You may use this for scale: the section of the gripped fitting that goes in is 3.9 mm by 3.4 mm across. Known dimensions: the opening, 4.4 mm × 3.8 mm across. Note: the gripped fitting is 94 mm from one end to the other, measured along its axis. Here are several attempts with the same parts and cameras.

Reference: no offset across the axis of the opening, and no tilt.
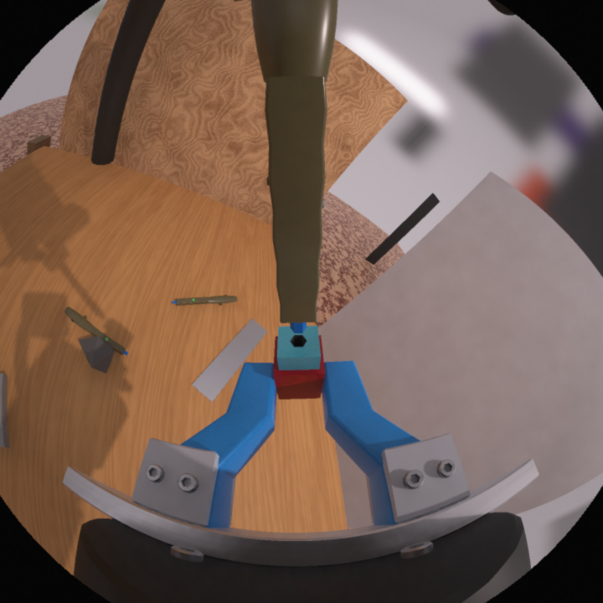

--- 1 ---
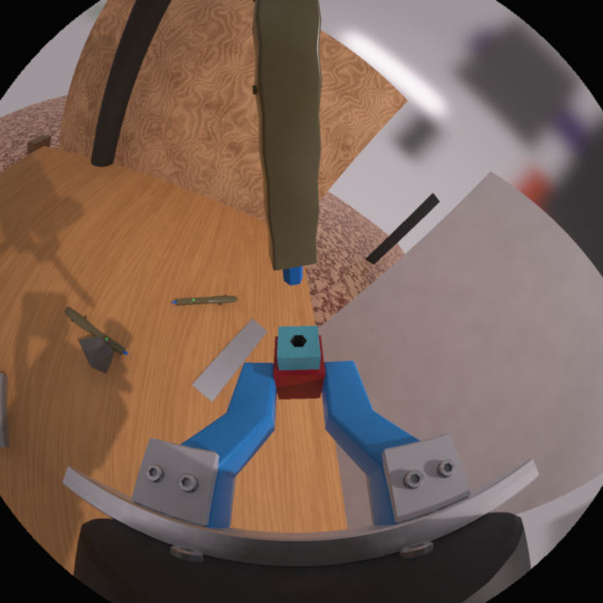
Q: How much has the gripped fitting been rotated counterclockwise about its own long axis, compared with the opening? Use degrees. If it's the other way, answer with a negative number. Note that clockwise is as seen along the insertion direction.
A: 13
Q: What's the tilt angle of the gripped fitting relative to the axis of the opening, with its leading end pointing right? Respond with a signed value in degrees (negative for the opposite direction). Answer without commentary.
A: 0
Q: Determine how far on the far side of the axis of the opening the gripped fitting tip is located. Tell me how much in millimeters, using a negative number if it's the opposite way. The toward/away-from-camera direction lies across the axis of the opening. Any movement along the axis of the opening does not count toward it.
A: 0.7
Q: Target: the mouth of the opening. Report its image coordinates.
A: [298, 340]

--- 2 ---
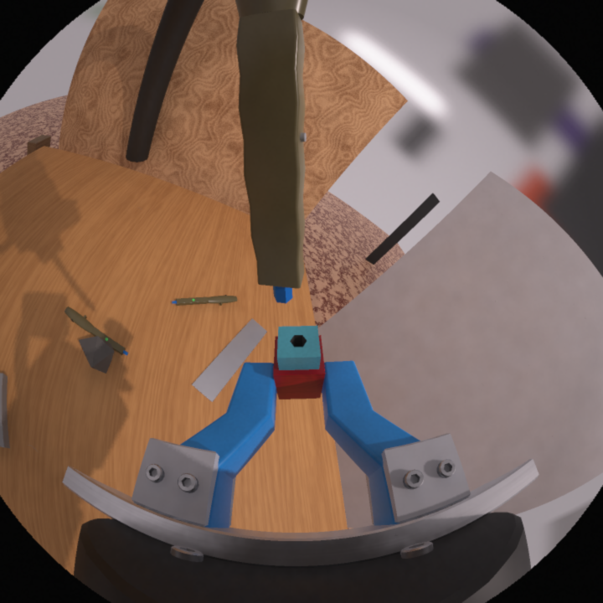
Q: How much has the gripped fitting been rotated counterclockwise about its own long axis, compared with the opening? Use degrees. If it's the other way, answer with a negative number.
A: -11
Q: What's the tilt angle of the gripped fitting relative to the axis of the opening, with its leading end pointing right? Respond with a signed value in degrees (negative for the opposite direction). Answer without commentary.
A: 0
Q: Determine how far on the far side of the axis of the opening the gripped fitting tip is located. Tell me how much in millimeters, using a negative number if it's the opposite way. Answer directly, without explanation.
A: -0.5
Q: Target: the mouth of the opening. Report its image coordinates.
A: [298, 340]

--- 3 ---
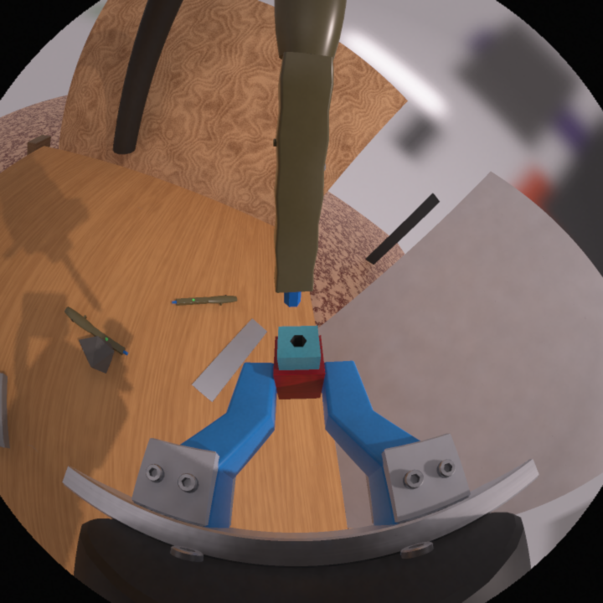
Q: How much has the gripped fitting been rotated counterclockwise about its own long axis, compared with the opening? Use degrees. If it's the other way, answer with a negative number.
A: 7
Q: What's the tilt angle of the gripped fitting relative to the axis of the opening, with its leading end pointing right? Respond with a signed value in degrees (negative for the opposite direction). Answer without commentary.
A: -4
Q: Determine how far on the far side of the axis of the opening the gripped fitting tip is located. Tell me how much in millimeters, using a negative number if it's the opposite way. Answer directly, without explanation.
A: 3.1
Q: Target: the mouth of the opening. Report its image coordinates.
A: [298, 340]

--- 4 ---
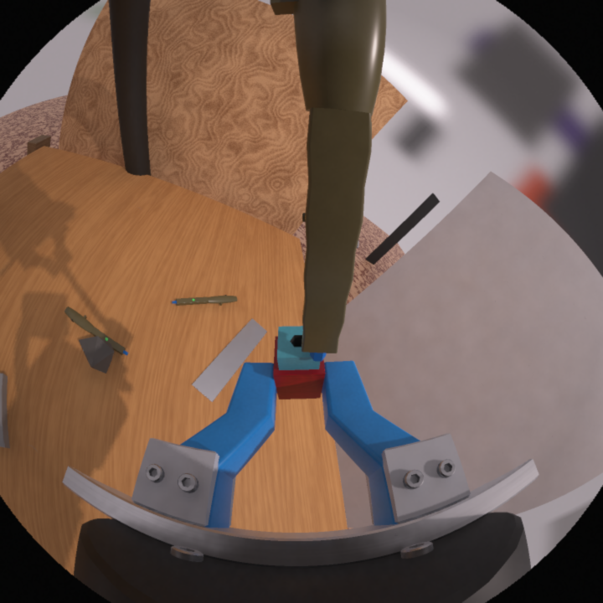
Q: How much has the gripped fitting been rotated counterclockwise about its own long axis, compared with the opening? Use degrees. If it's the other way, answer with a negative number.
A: -6
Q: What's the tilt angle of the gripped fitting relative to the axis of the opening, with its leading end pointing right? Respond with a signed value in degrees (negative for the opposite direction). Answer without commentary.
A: -1
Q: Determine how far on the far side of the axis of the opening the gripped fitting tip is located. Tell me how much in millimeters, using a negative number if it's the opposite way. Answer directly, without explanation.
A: -4.4
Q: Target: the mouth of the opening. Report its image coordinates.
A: [298, 340]

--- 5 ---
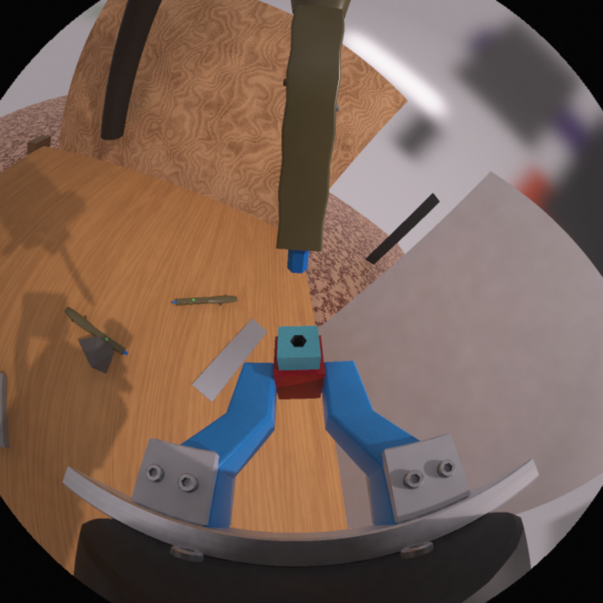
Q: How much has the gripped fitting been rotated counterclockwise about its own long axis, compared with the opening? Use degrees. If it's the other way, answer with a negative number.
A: -2
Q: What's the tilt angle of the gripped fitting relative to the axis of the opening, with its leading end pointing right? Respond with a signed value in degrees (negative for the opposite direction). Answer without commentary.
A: -5
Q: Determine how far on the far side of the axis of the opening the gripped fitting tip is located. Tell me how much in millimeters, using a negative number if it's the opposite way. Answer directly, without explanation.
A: 1.1
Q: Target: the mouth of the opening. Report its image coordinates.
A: [298, 340]

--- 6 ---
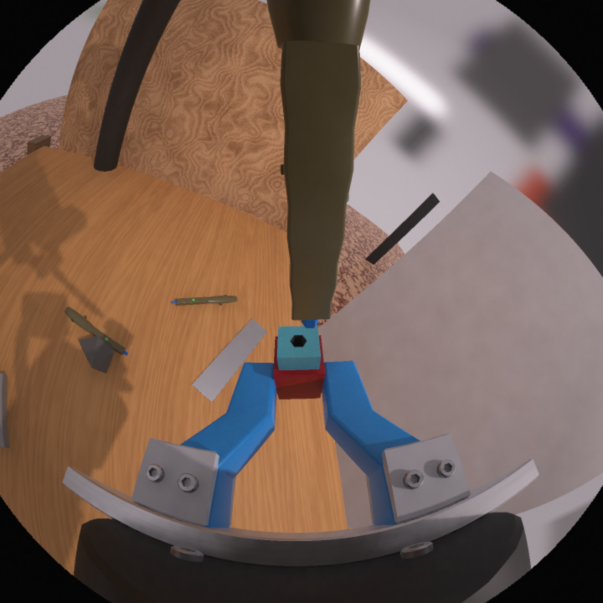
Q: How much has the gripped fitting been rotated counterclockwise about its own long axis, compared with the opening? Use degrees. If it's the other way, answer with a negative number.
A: 0
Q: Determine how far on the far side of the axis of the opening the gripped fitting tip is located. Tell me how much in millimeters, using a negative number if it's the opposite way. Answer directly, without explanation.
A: -0.7
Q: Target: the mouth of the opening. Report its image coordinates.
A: [298, 340]
